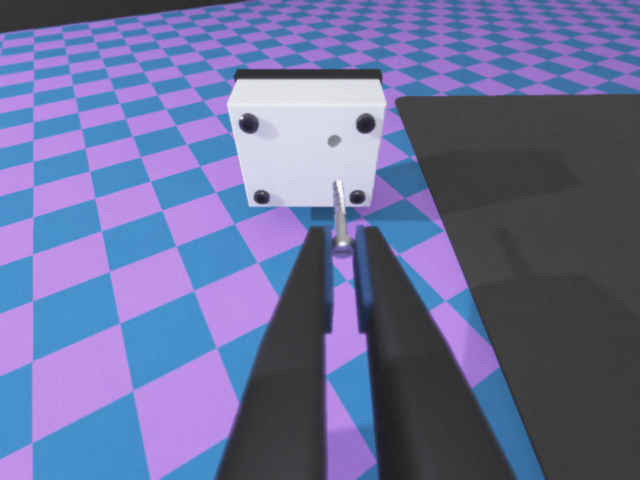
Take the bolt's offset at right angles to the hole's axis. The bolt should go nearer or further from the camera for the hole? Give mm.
Nearer, 3.3 mm.
